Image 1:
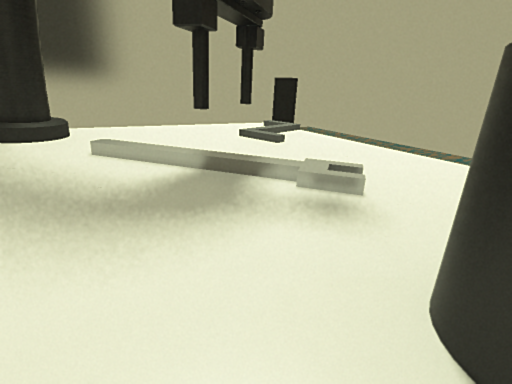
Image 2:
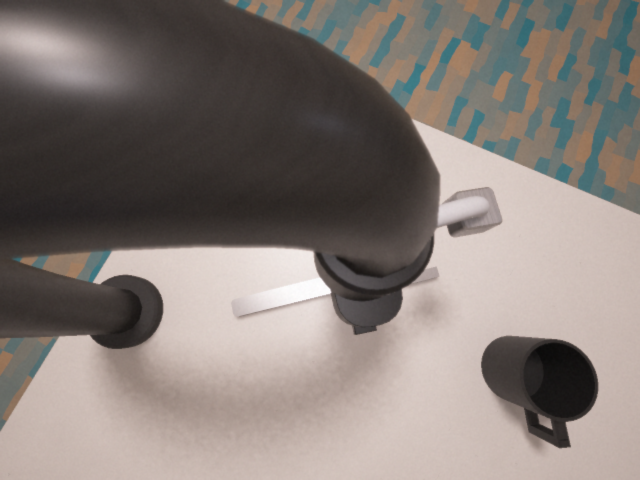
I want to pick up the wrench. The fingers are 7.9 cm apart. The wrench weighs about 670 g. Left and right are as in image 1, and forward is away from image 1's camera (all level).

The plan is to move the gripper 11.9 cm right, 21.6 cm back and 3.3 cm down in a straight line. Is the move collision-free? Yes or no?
No
